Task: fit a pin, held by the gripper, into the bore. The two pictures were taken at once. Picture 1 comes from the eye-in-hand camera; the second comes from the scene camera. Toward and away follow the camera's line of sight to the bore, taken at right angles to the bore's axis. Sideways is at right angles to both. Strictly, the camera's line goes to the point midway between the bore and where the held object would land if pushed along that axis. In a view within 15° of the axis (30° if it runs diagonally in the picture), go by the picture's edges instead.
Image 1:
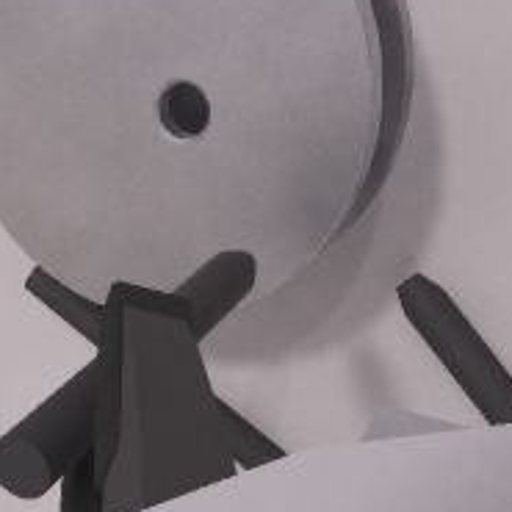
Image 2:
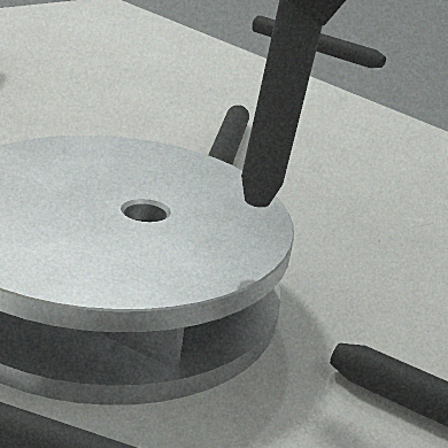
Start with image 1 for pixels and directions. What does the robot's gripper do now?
Swing the pin's tail end 2.6 deg up in the image, pivoting on its tip. Move the pin 29.8 mm up in the image and 3.2 mm away from the camera. Then push it straight in.
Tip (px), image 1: (242, 264)
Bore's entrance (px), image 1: (181, 111)
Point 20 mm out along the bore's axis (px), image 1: (130, 134)
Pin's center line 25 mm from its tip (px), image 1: (186, 315)
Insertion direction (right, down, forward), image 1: [0.51, -0.39, 0.77]
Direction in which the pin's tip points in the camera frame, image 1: [0.47, -0.42, 0.78]
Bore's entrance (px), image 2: (145, 210)
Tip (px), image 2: (257, 201)
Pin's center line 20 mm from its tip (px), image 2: (277, 115)
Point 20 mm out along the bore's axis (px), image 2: (153, 134)
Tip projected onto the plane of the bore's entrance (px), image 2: (247, 255)
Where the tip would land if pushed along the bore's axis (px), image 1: (271, 242)
